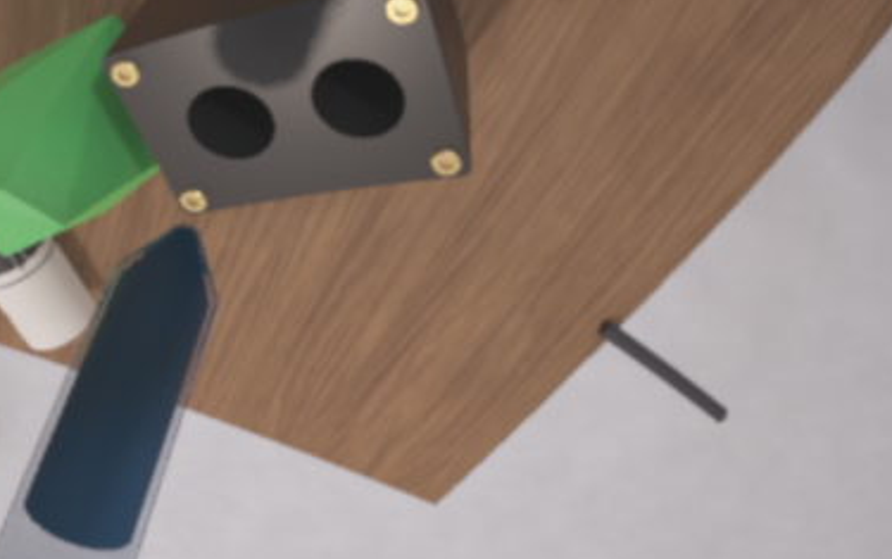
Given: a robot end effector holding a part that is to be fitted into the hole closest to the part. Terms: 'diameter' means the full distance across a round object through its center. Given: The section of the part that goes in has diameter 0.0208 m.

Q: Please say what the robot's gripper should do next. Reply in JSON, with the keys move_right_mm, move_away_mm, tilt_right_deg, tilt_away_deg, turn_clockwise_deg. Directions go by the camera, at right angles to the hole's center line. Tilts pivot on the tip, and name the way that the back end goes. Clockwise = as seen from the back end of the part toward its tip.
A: {"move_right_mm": 0.0, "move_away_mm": 0.1, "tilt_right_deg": 0, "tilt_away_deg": 0, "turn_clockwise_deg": 0}
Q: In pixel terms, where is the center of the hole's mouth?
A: (230, 123)
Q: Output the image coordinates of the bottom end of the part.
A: (187, 232)
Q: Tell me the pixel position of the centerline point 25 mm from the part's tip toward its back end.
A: (154, 317)
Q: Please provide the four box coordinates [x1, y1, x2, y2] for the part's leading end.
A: [174, 222, 199, 242]
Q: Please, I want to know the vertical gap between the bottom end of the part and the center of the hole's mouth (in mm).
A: 43 mm
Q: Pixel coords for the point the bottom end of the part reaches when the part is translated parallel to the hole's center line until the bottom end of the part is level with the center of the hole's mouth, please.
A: (231, 123)
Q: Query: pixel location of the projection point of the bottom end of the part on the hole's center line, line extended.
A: (187, 232)
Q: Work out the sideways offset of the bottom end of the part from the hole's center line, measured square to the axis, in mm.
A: 0 mm
